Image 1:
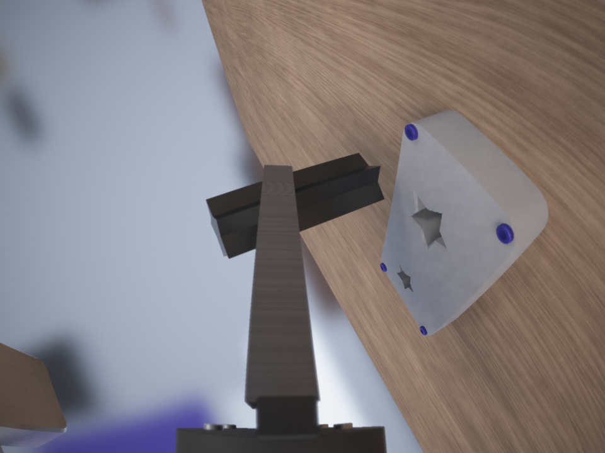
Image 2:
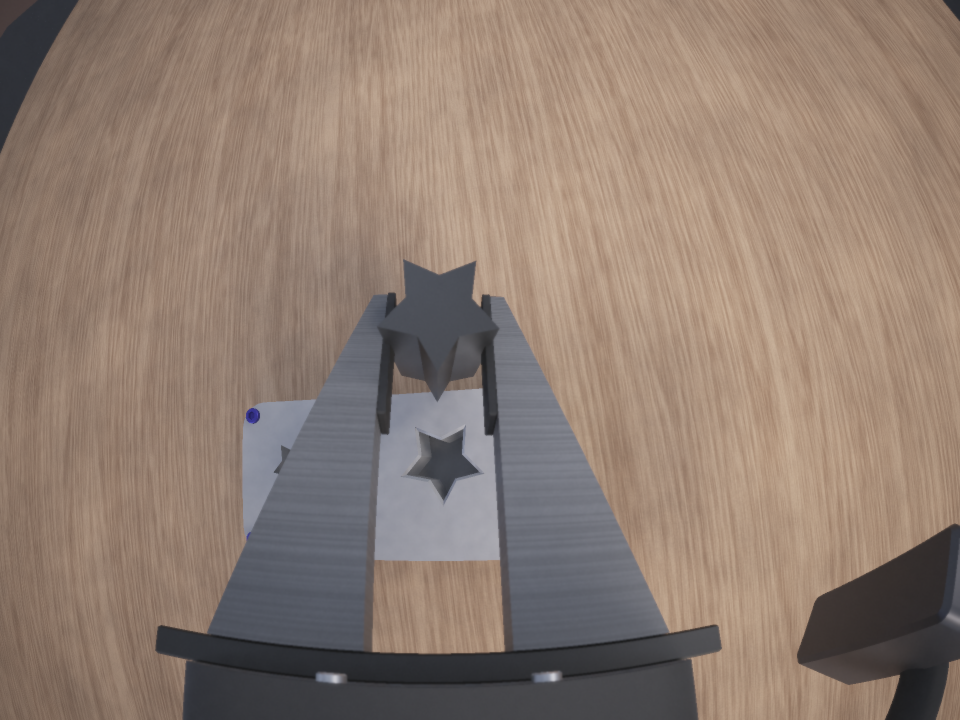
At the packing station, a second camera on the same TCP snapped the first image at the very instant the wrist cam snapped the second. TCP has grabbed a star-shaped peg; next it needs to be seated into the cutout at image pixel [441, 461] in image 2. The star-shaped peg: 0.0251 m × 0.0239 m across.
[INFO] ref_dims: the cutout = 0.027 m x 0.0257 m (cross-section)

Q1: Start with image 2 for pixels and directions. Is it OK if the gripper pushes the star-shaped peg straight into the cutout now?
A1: No. Tilt the star-shaped peg's rear end 13 degrees to the left and 4 degrees toward the top of the picture, pivoting on its leading end. Turn it 3 degrees anticlockwise, as seen from its rear end. Move the star-shaped peg 0.6 mm to the left and 33.2 mm toward the bottom of the picture. Then guide it straight in.
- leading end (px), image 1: [368, 179]
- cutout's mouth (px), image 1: [427, 225]
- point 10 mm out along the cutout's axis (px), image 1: [408, 234]
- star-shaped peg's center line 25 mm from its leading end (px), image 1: [322, 194]
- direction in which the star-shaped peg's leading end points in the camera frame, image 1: [0.87, -0.33, 0.35]
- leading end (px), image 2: [437, 364]
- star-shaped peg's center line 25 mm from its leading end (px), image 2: [437, 351]
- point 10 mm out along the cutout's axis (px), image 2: [434, 460]
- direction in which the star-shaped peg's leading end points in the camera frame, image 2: [-0.09, 0.17, 0.98]
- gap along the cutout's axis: 10.5 mm
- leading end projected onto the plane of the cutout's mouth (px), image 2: [443, 370]
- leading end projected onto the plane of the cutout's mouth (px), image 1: [386, 171]
